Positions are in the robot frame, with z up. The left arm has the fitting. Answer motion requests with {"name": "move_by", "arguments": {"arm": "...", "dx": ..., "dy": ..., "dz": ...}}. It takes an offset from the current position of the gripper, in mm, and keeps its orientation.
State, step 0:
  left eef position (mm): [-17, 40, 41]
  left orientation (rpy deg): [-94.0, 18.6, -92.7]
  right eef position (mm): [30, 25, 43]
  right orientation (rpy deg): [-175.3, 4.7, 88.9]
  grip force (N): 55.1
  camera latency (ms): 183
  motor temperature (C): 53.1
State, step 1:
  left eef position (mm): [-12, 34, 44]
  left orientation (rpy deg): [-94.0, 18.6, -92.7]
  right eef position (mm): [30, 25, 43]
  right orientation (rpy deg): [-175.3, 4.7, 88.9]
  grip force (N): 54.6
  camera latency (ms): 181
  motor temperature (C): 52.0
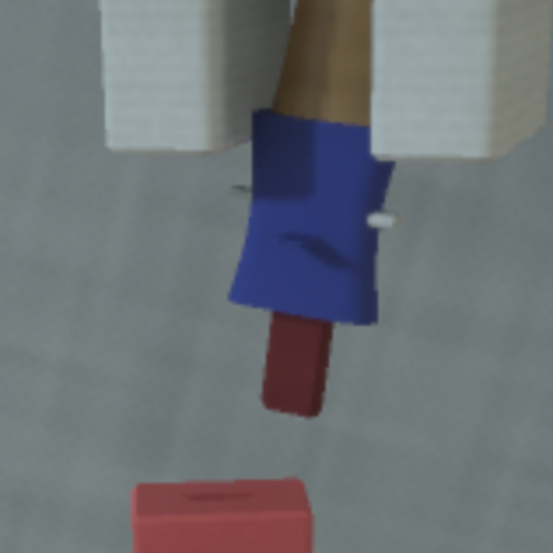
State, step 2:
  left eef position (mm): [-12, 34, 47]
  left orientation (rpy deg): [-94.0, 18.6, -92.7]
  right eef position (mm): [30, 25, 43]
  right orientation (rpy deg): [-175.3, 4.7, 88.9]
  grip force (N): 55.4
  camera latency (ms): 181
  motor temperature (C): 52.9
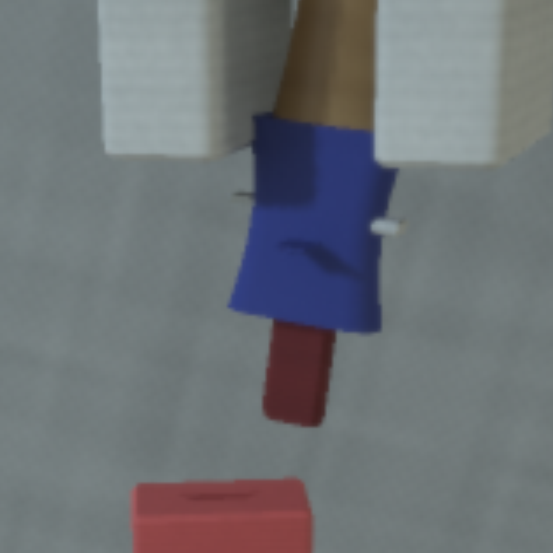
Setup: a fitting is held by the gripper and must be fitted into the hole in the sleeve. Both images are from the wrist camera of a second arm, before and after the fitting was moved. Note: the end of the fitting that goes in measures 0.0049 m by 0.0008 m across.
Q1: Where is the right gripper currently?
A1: [30, 25, 43]
